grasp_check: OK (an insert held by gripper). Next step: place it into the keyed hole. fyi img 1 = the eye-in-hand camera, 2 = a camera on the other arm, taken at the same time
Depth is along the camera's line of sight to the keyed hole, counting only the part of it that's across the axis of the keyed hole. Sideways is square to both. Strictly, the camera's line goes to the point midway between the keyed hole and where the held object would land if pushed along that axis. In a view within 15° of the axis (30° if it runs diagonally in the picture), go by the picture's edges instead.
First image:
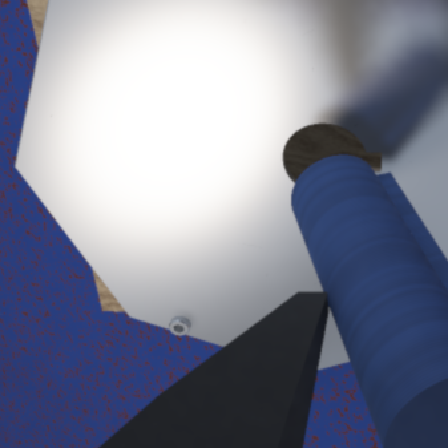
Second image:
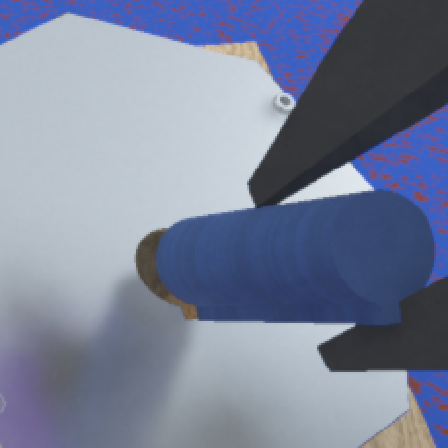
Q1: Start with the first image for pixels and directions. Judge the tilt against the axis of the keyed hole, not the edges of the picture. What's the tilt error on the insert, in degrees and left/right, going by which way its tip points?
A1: 22° left

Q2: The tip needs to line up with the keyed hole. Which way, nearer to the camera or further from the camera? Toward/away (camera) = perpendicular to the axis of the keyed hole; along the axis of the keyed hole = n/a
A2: Nearer

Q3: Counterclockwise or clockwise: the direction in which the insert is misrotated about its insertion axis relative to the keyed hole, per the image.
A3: counterclockwise

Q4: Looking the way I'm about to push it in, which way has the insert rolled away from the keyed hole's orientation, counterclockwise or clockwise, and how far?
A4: Counterclockwise, 2°.
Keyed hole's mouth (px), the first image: (325, 160)
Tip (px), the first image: (335, 193)
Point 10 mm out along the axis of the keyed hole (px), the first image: (319, 183)
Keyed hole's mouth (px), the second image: (177, 266)
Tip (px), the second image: (197, 261)
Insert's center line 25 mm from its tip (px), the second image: (262, 256)
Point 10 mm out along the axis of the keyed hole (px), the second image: (196, 248)
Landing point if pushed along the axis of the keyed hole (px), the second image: (176, 281)
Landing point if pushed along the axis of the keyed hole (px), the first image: (340, 166)
